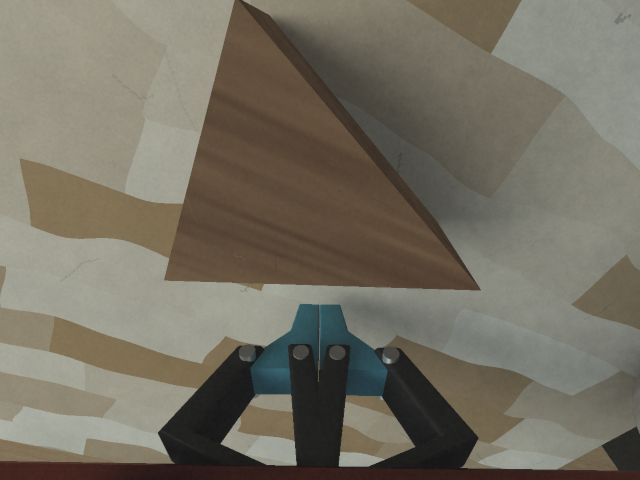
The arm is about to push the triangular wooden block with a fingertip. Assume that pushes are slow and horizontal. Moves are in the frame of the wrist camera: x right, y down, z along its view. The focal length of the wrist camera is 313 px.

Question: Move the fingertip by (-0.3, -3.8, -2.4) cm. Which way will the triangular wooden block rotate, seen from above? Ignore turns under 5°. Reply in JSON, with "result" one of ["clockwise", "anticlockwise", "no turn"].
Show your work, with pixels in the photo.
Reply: The push goes from (319, 317) to (309, 200).
In the photo, it goes mostly up.
The center of mass is at (306, 186). Projected to the push's height, it's at (307, 176).
The push's line passes through the center of mass.
Pushing up, through the center of mass, slides it with almost no turn.
Answer: {"result": "no turn"}
